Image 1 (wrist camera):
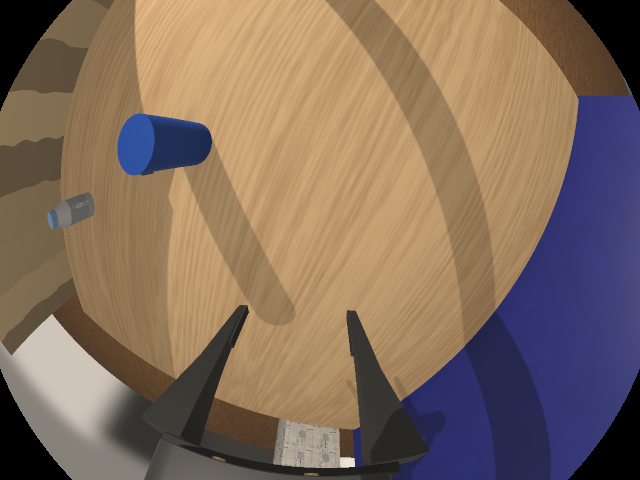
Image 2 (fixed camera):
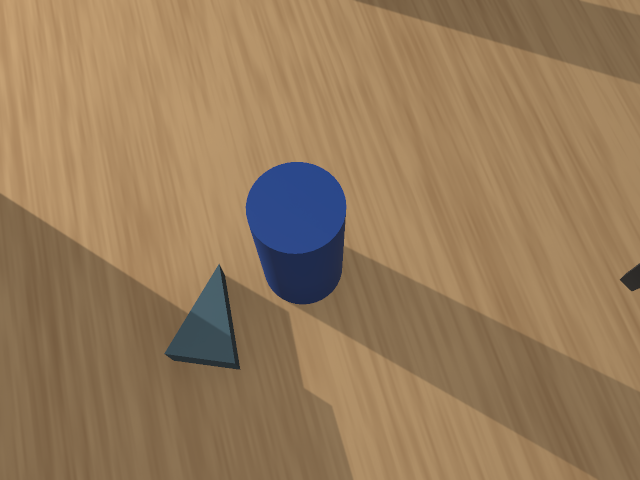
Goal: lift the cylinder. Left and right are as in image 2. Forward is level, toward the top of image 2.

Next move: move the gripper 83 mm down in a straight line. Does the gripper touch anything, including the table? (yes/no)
no
